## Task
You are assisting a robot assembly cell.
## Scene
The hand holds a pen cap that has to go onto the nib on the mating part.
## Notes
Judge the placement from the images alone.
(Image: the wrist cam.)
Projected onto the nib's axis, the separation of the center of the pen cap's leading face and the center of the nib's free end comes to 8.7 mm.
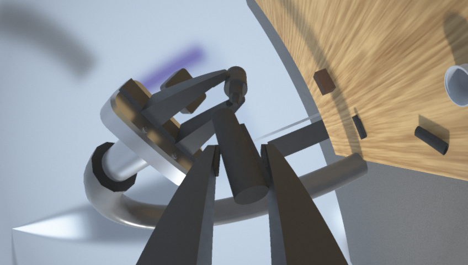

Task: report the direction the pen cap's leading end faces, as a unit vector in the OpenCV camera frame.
[-0.26, -0.65, 0.72]

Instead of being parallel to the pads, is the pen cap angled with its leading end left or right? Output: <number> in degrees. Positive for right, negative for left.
-15.4

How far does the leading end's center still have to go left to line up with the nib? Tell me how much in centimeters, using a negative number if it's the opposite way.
-0.66

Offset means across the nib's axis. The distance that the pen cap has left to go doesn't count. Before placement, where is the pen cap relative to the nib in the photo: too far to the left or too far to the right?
It's too far to the left.

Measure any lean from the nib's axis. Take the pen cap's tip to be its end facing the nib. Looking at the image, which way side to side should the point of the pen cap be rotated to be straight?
Right

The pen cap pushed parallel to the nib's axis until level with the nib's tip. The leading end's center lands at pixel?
(224, 109)

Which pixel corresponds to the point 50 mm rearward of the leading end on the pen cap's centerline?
(250, 191)

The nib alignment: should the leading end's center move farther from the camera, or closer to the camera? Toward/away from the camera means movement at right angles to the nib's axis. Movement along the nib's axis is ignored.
Closer

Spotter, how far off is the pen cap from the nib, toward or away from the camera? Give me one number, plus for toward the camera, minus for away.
-4.0 mm

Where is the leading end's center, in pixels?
(223, 117)

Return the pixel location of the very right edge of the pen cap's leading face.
(235, 116)

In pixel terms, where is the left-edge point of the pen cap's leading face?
(211, 118)

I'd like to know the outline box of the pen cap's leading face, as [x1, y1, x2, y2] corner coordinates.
[211, 107, 235, 127]

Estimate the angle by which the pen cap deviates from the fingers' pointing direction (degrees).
15.4°

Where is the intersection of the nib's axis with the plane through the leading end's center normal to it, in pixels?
(235, 112)

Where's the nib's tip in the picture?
(235, 104)
